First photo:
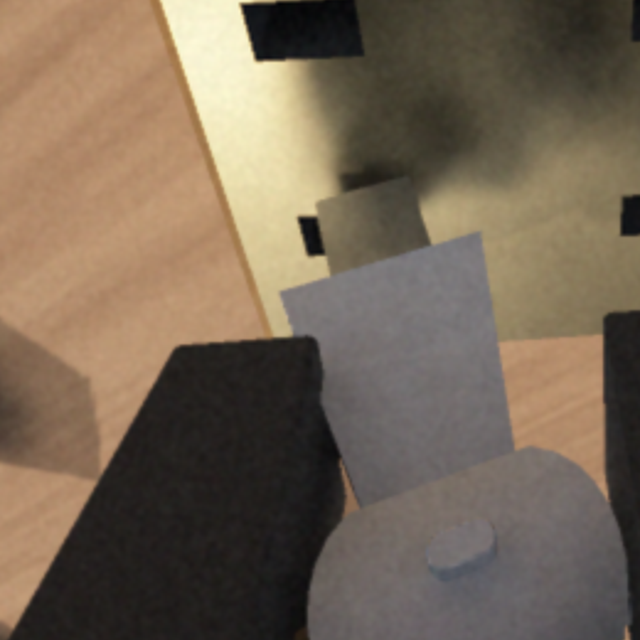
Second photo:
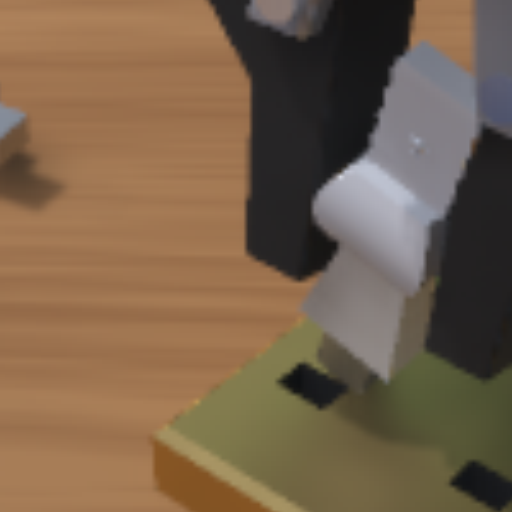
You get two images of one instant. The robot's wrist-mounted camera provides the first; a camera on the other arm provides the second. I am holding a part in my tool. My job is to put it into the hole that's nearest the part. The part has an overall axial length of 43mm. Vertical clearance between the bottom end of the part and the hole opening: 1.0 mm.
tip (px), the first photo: (366, 207)
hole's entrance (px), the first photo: (348, 234)
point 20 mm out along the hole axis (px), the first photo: (306, 545)
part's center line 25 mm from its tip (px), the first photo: (476, 620)
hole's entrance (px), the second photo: (312, 385)
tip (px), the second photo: (349, 367)
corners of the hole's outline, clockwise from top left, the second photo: (275, 383), (302, 361), (350, 388), (323, 410)
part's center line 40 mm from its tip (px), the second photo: (442, 104)
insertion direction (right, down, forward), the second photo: [0.05, 0.74, 0.67]
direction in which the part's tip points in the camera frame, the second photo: [-0.13, 0.58, 0.81]
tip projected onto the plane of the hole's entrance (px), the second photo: (349, 374)
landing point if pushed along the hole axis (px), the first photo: (367, 195)
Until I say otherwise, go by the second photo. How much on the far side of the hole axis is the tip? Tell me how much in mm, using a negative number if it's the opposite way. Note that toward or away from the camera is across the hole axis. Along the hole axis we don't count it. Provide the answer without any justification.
1.7
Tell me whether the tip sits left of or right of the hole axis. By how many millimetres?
right, 3.7 mm
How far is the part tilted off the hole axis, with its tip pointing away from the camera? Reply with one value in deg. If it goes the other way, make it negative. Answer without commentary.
12
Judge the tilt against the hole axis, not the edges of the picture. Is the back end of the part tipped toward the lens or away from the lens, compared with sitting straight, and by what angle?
Toward the lens, 12°
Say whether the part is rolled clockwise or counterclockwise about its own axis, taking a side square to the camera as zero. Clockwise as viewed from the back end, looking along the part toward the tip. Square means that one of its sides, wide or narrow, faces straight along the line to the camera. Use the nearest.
clockwise
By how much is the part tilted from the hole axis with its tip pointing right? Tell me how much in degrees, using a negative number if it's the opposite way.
-11
